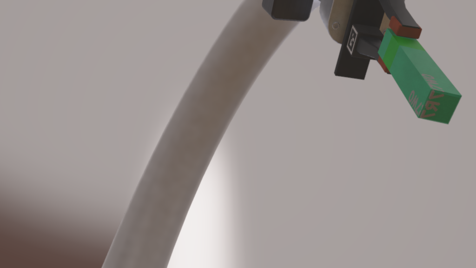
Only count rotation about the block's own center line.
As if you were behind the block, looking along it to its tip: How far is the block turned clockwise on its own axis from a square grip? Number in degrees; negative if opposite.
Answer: -4
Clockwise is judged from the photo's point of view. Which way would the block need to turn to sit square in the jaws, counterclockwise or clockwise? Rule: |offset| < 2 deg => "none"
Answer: counterclockwise
